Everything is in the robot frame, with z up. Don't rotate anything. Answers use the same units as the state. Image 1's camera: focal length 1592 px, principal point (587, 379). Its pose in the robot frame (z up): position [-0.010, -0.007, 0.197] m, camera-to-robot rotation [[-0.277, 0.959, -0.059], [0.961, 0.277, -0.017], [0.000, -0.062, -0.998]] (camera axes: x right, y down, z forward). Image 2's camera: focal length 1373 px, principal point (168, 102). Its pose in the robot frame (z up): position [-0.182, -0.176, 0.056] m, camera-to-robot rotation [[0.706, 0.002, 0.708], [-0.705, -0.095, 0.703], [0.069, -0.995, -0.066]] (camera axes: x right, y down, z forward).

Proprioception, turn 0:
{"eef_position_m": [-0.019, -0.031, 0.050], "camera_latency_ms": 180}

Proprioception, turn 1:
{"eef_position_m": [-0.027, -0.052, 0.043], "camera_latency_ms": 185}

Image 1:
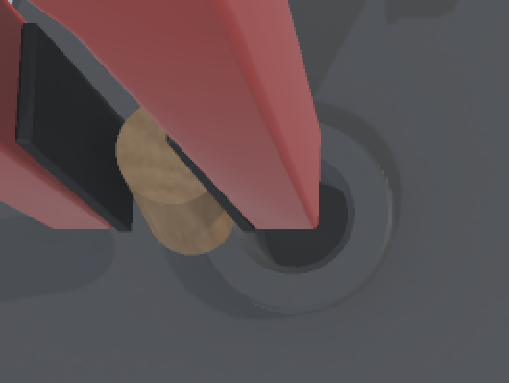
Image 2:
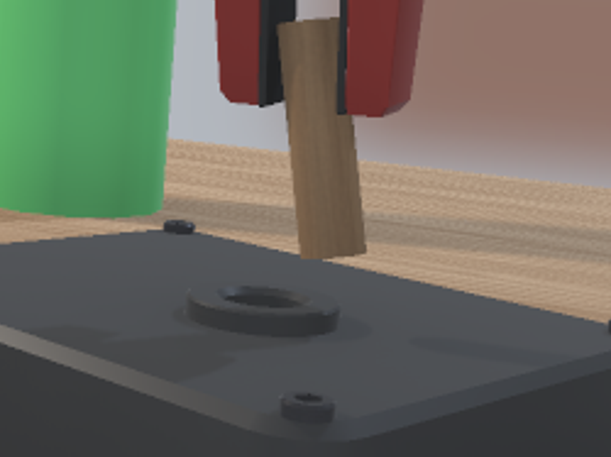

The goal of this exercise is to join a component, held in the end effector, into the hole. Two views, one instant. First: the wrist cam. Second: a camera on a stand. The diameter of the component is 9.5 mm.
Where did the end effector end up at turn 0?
[-0.019, -0.031, 0.050]
